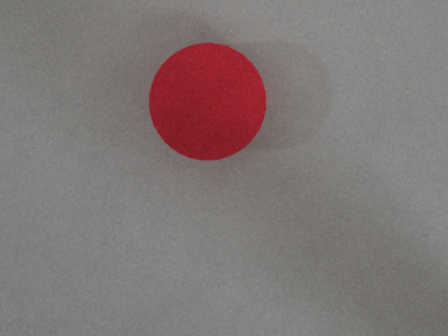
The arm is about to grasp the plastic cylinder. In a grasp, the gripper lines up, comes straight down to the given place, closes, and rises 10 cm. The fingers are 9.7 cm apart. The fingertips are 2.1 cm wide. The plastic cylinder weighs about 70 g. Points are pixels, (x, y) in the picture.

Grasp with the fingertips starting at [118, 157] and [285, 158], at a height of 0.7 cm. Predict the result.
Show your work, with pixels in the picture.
Way in: clear.
The fingers overlap it by 1.8 cm from their tips.
They meet a corner or a slope.
That's too steep for friction to hold.
Answer: It slips out as the fingers close.
